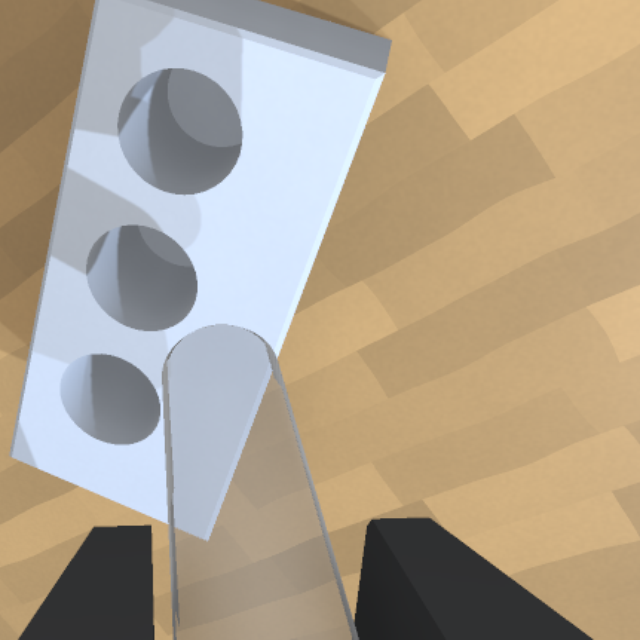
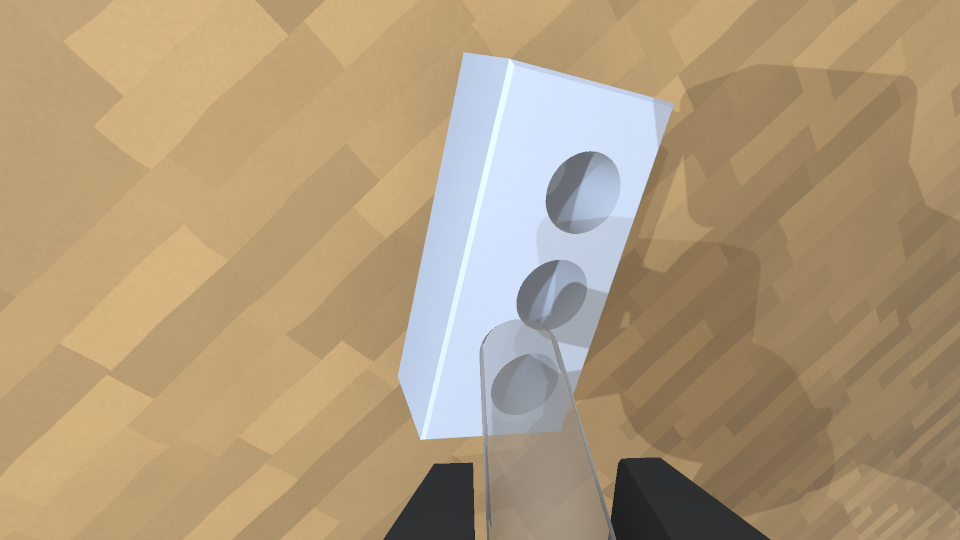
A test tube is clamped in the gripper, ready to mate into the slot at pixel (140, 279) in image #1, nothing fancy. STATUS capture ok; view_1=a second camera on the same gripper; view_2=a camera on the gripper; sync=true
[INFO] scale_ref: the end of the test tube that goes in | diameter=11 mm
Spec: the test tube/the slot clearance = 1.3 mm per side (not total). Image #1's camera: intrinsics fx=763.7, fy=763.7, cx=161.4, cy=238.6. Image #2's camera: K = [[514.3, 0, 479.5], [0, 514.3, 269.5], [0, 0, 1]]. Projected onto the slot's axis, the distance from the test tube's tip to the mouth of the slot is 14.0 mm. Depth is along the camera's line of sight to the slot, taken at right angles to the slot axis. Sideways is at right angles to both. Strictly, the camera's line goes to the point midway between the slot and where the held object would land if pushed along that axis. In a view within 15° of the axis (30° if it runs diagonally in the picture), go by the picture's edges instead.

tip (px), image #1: (219,369)
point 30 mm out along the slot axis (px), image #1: (21,440)
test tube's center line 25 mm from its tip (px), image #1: (255,589)
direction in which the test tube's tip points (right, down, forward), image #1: [-0.02, -0.42, 0.91]
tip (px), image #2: (518,350)
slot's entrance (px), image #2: (552,296)
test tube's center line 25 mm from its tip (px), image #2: (542,496)
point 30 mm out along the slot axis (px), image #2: (666,406)
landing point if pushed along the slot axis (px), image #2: (483,304)
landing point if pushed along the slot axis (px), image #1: (248,301)
